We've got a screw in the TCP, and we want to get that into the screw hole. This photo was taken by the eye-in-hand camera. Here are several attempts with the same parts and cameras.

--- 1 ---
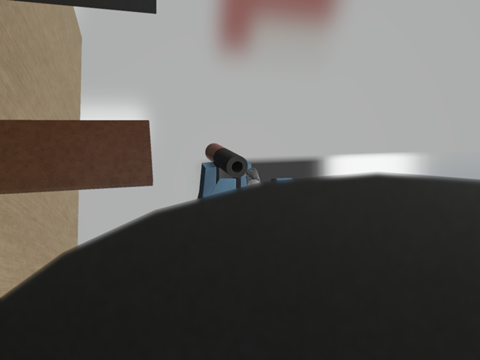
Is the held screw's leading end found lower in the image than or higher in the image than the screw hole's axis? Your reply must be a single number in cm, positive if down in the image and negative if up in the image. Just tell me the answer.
0.0
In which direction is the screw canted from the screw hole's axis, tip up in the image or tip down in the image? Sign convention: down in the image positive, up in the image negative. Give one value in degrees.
0
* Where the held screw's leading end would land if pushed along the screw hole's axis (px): (241, 167)

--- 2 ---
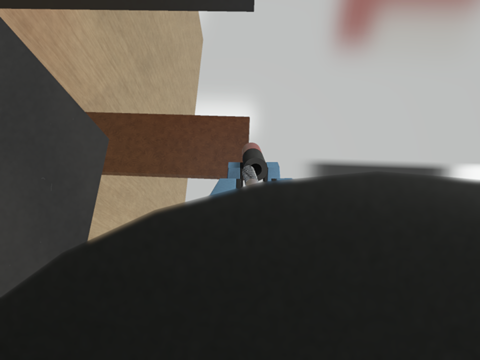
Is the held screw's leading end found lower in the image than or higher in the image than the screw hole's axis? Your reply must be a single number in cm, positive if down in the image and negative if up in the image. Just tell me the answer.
0.0
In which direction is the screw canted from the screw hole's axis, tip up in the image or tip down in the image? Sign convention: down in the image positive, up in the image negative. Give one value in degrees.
-2
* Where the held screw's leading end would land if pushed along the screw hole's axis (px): (248, 170)
